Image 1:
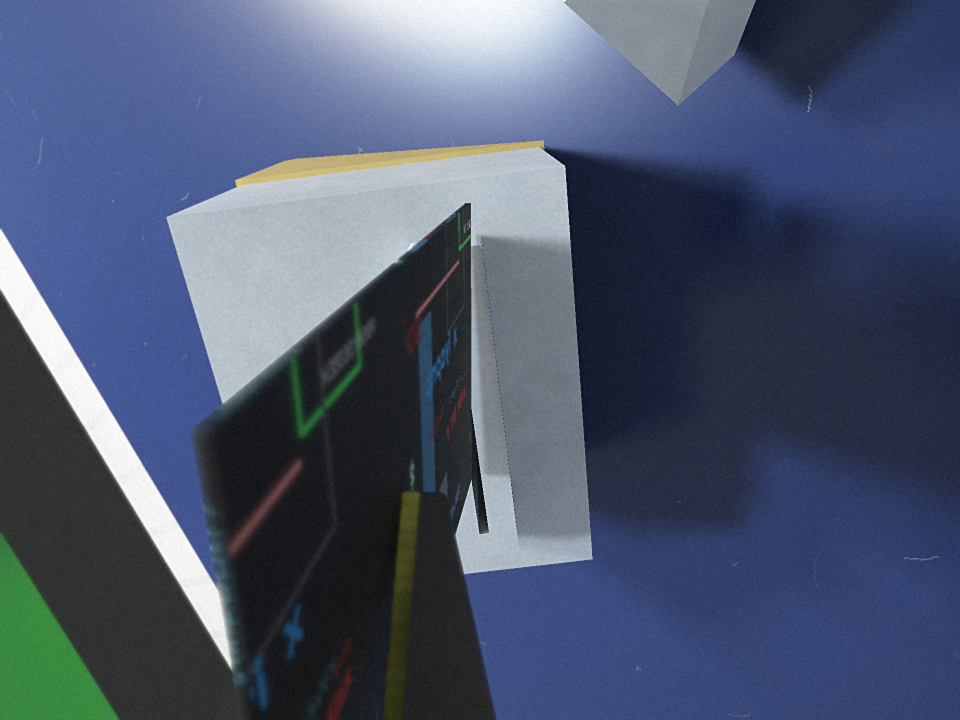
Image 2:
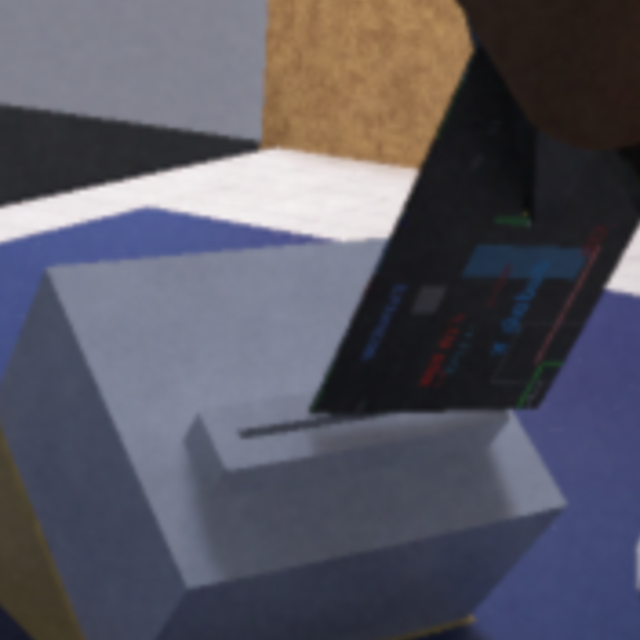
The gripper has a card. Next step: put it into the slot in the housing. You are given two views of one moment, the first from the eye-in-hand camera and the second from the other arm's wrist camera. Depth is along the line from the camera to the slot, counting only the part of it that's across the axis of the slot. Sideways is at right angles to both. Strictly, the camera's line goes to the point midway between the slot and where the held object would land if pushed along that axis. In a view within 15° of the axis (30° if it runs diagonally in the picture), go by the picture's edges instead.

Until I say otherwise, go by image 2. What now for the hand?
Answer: Tilt the card's back end 6° right and 7° to the near side, pivoting on its tip. Turn it 7° counterclockwise, as seen from its back end. Shift the card 10 mm left and 10 mm to the near side. Then slide it straight in.
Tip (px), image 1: (469, 351)
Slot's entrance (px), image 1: (467, 417)
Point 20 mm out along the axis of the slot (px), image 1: (468, 473)
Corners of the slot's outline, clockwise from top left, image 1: (442, 283), (453, 282), (488, 531), (479, 532)
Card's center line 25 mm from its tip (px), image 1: (443, 408)
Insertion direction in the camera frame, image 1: [-0.02, -0.38, 0.93]
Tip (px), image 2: (427, 411)
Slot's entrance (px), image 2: (362, 415)
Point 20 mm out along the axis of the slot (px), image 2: (407, 348)
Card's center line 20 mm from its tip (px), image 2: (468, 333)
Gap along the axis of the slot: 1 mm
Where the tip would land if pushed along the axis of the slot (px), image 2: (426, 414)
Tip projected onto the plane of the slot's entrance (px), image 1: (469, 349)

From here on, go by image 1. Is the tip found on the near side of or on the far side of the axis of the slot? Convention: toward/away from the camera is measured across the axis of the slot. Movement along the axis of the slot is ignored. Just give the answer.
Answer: Near side

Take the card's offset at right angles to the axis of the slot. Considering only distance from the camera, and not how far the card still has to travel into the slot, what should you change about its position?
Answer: Move it farther from the camera
